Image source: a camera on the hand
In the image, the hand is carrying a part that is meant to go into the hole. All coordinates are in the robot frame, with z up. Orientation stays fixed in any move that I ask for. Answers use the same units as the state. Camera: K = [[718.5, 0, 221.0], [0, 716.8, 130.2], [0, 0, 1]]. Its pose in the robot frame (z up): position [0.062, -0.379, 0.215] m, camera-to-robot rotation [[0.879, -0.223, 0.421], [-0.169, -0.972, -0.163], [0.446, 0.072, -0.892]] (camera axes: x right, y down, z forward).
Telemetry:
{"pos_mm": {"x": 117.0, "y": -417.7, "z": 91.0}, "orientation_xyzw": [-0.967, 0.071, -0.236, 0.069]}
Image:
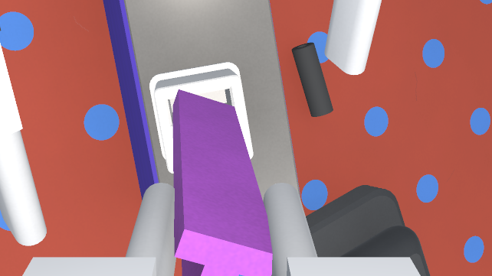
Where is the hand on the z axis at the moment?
91.0 mm
